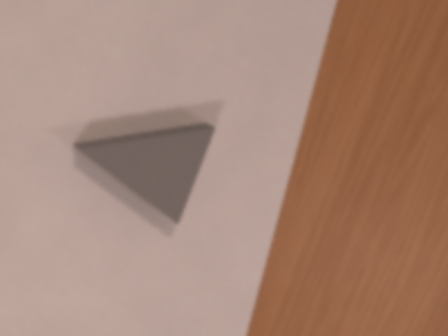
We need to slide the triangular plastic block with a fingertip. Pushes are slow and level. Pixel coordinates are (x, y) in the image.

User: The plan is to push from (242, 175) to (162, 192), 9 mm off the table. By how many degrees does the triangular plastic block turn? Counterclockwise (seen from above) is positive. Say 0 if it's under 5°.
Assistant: -23
